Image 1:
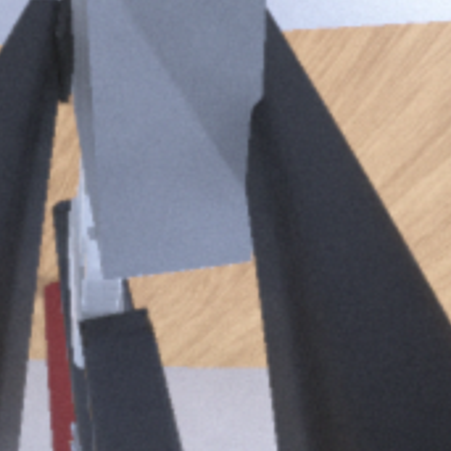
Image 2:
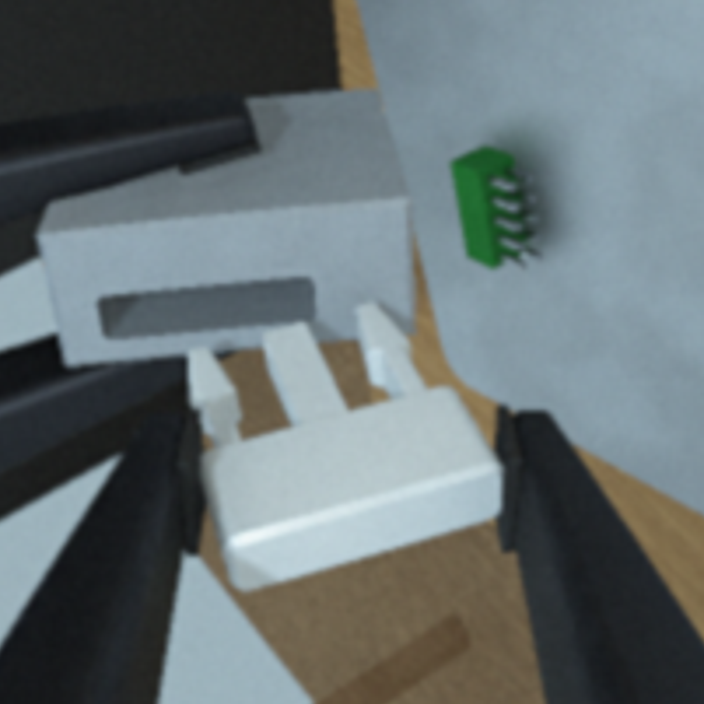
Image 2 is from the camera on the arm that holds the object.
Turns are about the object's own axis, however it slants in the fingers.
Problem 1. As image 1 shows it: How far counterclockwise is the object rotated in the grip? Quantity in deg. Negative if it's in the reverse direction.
-6
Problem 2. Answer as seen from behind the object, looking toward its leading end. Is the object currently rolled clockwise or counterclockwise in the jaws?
counterclockwise
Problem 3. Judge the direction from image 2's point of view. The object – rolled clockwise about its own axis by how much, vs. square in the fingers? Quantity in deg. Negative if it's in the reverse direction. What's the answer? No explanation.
-6
